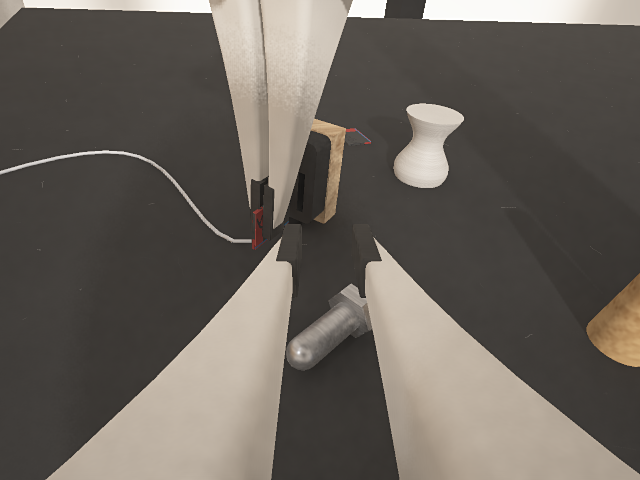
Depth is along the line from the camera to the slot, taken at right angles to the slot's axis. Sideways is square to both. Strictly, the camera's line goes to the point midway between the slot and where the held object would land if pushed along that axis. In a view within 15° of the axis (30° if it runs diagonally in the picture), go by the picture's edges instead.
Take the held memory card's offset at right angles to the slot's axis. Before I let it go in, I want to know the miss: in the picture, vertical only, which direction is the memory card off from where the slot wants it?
Down
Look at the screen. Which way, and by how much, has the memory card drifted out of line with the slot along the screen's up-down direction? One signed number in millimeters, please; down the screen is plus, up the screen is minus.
+2 mm
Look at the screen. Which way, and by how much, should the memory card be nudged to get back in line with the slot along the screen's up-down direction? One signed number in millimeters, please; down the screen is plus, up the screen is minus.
-2 mm
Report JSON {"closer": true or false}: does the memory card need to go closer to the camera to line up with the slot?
{"closer": true}
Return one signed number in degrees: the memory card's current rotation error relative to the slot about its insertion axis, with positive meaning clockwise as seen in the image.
3
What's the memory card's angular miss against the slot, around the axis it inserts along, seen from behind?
3 degrees clockwise
